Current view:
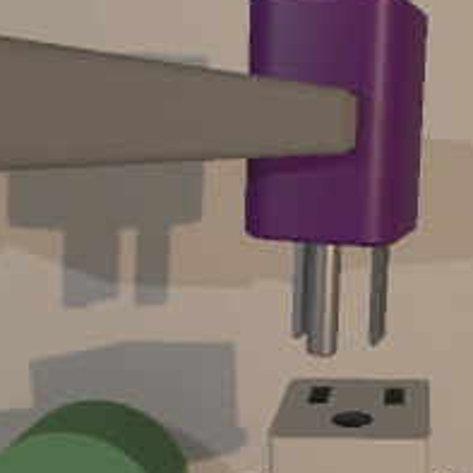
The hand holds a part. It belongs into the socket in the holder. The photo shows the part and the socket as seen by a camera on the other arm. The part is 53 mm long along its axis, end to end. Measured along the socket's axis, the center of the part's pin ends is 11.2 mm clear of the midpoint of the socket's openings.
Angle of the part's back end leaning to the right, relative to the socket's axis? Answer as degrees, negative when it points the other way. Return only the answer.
2.8

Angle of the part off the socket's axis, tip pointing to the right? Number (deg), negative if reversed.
-2.8

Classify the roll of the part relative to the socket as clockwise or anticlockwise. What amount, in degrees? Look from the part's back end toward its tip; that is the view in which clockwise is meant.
8.5 deg clockwise

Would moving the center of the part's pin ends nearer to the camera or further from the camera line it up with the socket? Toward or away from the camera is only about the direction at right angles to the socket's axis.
Further

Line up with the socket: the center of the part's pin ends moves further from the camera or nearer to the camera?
Further

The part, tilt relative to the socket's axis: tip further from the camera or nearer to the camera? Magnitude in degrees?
3.4 deg nearer
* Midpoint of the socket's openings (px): [354, 406]
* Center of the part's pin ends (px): [331, 345]
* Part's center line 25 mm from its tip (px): [337, 187]
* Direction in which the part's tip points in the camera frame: [-0.05, 0.99, 0.16]
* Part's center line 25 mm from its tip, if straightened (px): [329, 188]
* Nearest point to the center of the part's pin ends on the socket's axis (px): [354, 340]
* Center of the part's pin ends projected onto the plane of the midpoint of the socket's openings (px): [331, 411]
